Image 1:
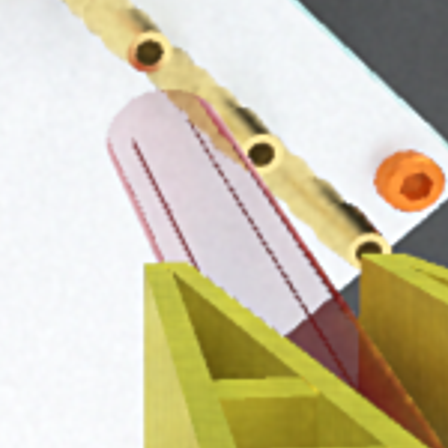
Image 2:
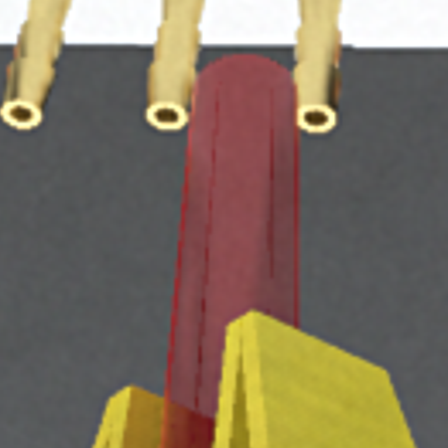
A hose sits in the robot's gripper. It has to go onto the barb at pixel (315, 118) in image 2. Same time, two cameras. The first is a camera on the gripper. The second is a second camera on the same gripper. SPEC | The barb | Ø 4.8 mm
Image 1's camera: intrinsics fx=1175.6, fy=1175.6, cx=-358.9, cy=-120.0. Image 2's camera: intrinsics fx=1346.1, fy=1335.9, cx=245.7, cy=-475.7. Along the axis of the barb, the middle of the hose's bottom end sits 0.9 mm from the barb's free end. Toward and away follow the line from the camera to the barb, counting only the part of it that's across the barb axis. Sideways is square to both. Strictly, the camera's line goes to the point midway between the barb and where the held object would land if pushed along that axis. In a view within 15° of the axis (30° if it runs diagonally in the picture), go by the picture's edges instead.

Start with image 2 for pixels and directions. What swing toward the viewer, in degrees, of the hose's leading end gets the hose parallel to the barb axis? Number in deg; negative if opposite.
7.3
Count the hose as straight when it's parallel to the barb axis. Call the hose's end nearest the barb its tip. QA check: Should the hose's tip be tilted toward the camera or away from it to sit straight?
The tip should be tilted 7.3° toward the camera.
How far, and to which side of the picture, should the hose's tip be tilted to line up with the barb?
2.2° to the right
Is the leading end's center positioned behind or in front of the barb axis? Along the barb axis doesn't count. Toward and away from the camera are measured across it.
In front
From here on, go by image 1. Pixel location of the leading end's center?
[164, 138]
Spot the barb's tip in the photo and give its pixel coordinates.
[149, 52]
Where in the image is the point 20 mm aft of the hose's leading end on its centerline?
[243, 280]
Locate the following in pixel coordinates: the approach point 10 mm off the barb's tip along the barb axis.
[201, 101]
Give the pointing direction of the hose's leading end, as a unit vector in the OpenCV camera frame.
[0.15, -0.28, 0.95]
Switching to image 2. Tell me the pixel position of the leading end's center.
[245, 93]
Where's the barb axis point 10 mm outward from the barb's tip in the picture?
[312, 217]
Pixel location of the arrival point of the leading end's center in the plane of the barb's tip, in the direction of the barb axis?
[246, 84]
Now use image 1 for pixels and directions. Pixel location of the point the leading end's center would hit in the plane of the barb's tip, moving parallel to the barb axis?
[159, 133]
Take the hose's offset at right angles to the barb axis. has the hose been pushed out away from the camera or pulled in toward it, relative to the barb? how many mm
pushed out away from the camera, 6.3 mm
